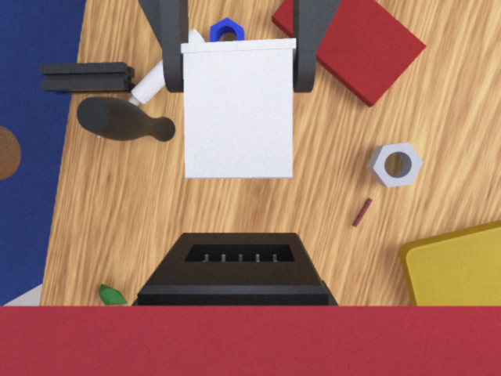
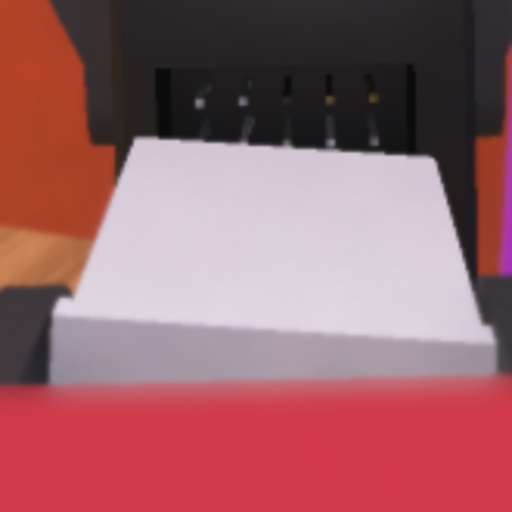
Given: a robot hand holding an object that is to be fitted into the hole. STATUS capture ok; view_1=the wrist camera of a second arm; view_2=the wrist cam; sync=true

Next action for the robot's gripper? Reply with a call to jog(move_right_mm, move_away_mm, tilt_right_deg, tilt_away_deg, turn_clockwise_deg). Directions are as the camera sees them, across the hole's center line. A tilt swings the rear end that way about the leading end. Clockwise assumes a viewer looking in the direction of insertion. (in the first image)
jog(-0.2, -2.7, 0, -6, -6)

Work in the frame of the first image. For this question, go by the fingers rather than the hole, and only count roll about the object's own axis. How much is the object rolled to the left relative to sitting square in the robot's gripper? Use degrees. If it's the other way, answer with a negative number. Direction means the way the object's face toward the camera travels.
+6

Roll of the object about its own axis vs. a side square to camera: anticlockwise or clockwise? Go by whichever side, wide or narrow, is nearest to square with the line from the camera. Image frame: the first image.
clockwise

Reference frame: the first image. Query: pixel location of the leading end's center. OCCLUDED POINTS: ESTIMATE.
[240, 178]

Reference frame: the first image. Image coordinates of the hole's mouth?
[240, 252]

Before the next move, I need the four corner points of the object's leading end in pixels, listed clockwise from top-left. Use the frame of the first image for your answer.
[185, 178], [197, 178], [290, 177], [292, 178]

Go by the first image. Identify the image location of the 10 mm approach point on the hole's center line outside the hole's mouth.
[240, 211]

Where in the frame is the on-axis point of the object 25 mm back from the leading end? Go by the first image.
[240, 72]

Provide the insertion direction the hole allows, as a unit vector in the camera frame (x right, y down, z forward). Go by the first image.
[0.00, 0.99, 0.15]

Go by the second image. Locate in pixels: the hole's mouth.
[286, 126]

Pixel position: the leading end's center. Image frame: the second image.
[280, 210]

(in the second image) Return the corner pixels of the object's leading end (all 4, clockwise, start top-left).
[136, 136], [433, 156], [422, 283], [129, 263]

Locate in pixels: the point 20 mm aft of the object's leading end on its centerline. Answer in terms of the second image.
[274, 335]

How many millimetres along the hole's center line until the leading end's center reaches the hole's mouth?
17.5 mm

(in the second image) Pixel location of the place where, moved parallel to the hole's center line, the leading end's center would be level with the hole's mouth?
[285, 154]

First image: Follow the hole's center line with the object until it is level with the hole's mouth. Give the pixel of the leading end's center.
[241, 248]
